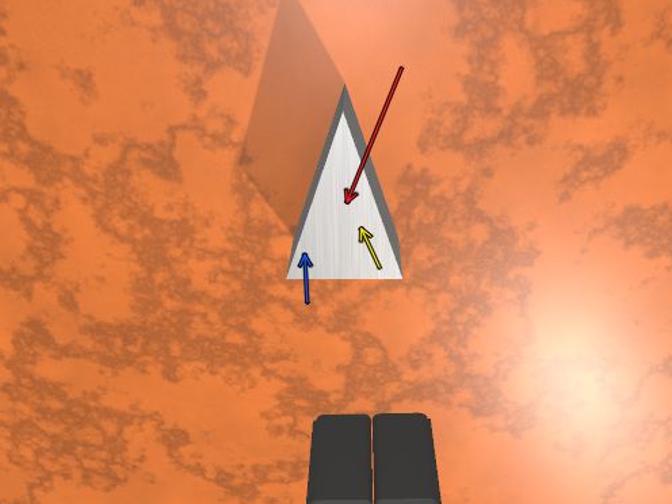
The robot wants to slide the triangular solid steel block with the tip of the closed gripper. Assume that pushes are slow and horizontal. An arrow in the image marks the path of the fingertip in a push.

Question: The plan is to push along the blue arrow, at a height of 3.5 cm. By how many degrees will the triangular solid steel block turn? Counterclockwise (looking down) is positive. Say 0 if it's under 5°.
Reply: -12
